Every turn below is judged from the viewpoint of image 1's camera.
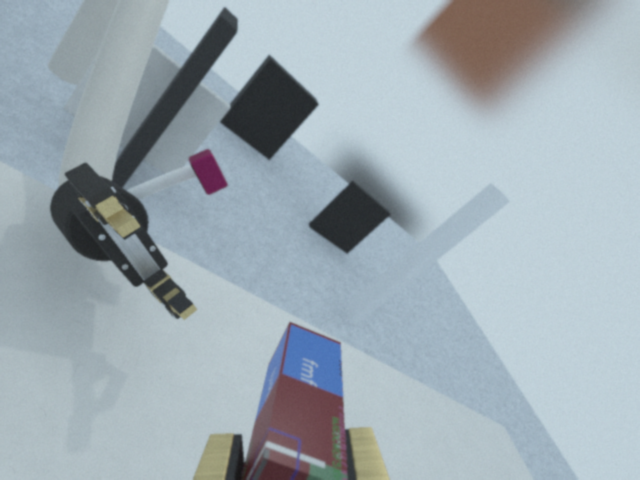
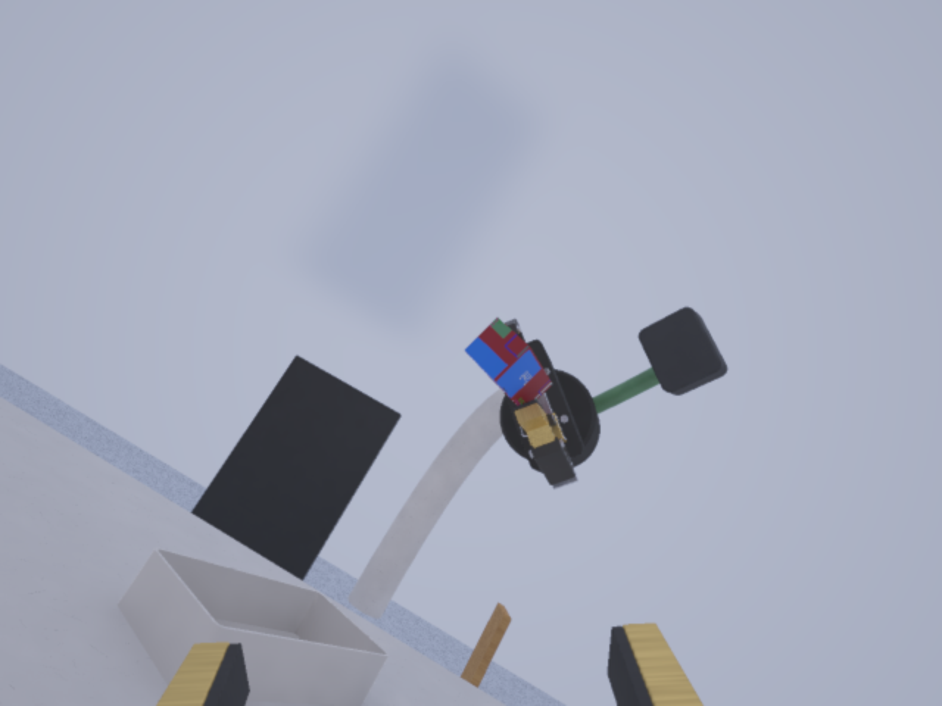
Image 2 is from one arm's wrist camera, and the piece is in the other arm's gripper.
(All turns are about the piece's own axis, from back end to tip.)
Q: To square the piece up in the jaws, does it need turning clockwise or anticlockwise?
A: anticlockwise
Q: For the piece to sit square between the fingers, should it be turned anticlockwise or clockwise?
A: anticlockwise
